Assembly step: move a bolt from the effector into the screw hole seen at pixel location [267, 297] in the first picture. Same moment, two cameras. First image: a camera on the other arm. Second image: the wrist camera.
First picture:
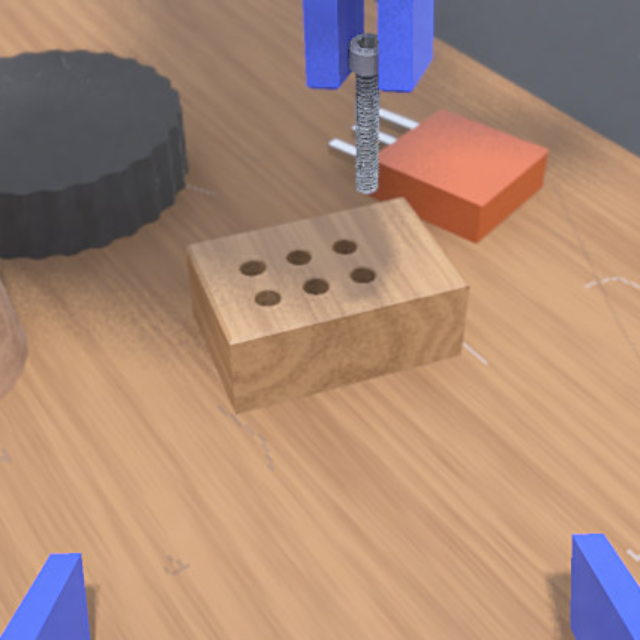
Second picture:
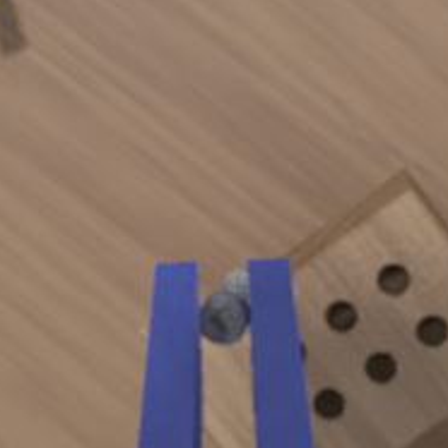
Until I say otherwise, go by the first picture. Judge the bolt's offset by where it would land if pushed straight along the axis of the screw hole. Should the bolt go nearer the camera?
No
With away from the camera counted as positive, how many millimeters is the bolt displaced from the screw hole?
-11.6 mm
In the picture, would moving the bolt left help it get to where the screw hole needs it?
Yes
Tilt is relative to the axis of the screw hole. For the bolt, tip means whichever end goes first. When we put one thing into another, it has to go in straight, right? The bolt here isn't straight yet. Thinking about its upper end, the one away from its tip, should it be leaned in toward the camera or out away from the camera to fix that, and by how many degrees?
Out away from the camera, 5.3 degrees.
